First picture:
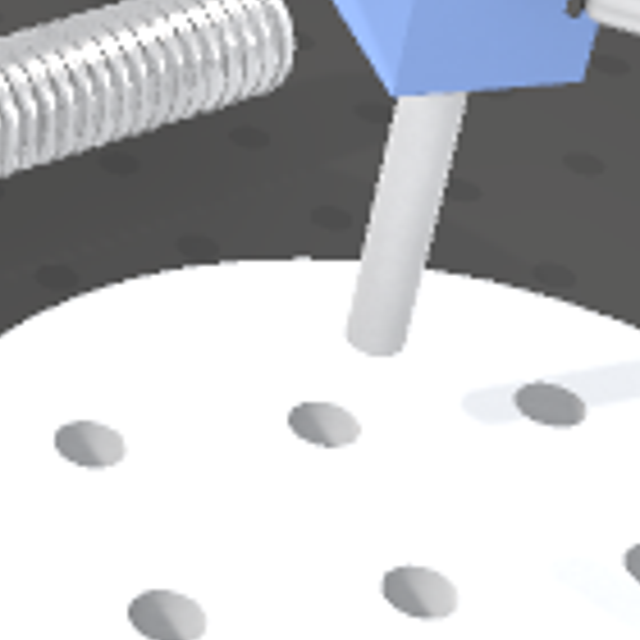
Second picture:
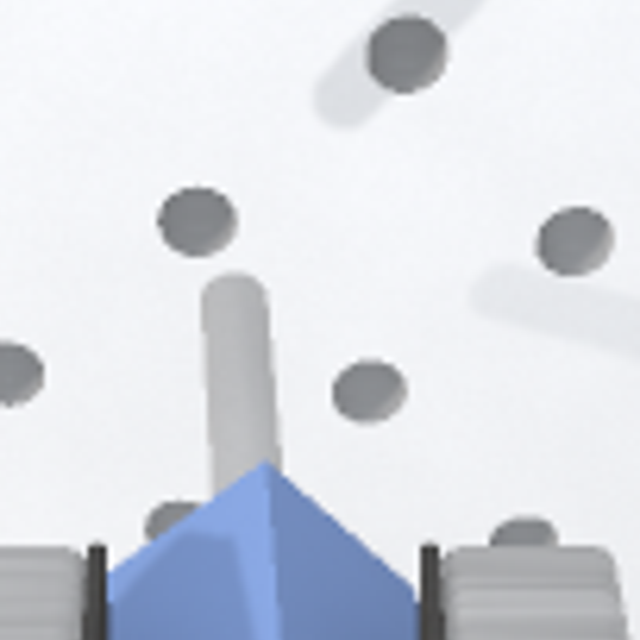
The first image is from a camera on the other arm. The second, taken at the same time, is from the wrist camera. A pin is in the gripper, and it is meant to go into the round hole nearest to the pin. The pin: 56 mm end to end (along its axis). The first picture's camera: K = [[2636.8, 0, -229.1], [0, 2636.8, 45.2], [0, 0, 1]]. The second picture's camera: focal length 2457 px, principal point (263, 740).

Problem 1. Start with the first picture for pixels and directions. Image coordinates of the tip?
(375, 336)
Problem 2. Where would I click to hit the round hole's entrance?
(324, 424)
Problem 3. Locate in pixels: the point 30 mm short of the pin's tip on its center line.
(436, 79)
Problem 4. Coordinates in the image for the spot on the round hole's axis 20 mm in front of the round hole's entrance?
(358, 254)
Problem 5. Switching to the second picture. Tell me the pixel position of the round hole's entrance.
(197, 222)
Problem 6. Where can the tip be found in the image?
(234, 300)
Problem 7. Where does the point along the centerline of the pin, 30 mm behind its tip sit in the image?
(251, 537)
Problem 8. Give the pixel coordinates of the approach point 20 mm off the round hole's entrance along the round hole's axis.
(195, 346)
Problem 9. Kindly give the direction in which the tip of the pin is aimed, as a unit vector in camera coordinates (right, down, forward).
[-0.05, -0.72, 0.69]
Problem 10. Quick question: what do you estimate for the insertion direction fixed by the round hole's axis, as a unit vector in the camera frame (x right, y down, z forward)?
[-0.01, -0.66, 0.75]
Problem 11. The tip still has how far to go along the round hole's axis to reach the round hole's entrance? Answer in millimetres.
12.2 mm
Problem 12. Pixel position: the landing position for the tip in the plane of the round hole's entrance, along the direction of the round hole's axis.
(233, 227)
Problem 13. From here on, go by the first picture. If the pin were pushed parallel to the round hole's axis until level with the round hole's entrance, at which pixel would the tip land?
(353, 438)
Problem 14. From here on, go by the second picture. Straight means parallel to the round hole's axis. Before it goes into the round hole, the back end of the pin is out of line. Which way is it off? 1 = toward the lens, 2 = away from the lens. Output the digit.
2
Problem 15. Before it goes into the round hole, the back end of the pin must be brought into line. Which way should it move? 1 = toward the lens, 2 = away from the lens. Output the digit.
1
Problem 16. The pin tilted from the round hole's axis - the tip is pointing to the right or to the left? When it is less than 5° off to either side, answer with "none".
none
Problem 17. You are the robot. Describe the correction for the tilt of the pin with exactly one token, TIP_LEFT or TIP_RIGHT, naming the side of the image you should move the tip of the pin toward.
TIP_RIGHT
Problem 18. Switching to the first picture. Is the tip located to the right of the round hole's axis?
Yes
